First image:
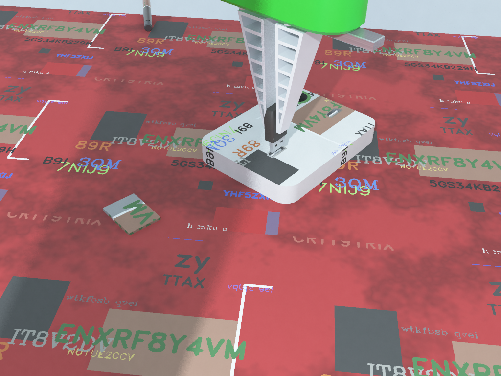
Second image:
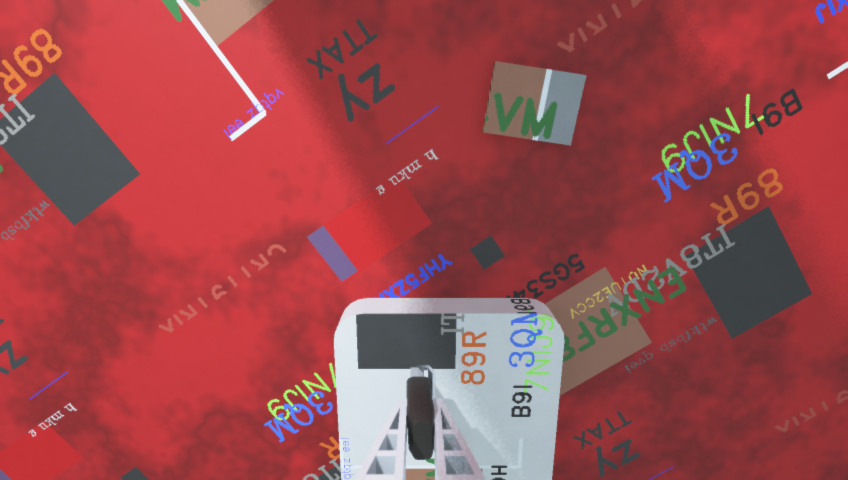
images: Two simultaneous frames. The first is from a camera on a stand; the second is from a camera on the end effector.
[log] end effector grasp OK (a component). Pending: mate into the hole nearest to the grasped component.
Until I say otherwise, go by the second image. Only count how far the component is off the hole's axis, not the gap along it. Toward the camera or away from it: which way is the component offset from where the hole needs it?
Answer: Toward
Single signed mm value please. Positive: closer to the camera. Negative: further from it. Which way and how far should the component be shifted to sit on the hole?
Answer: -4.5
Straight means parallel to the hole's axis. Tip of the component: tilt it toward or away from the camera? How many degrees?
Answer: Toward, 3°
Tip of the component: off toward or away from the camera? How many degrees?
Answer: Away, 3°
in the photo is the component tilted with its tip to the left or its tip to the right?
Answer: left
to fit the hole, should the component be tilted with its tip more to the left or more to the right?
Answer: right
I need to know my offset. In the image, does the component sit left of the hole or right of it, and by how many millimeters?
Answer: Left of it, 3.5 mm
